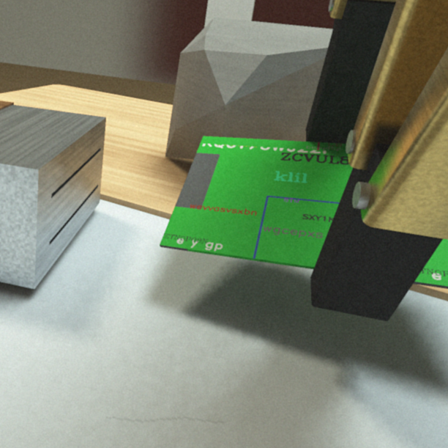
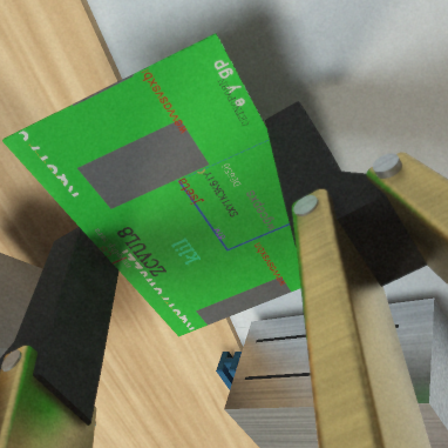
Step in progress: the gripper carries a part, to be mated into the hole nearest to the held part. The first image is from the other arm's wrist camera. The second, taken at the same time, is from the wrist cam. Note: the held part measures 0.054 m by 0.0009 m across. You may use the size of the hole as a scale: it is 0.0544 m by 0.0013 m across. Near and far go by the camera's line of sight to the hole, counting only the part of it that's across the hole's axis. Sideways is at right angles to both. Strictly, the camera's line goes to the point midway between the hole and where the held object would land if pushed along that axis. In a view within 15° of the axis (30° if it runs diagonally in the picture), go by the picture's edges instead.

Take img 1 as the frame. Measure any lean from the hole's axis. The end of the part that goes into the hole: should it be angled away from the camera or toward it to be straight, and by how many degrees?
Toward the camera, 11°
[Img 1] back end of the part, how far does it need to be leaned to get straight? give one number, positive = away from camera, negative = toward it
+11°
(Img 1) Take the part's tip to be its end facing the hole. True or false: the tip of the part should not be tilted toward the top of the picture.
False
